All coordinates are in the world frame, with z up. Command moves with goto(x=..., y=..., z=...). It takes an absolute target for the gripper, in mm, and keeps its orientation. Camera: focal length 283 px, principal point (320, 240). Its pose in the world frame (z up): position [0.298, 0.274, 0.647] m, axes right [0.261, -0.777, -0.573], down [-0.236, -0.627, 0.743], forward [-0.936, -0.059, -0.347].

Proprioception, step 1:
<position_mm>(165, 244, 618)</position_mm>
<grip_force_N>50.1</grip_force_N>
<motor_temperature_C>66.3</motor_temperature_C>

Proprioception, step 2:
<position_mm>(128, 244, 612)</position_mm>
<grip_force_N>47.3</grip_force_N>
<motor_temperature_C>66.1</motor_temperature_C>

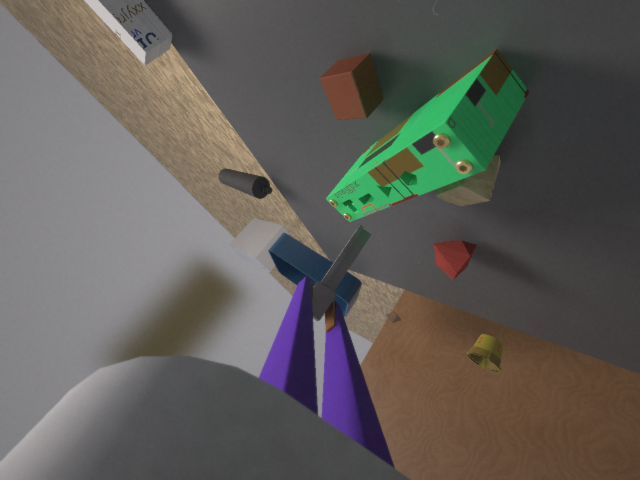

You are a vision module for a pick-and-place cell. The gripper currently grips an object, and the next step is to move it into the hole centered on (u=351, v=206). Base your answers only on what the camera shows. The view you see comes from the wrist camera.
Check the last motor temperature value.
66.1 C
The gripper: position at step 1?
(165, 244, 618)
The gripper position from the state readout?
(128, 244, 612)
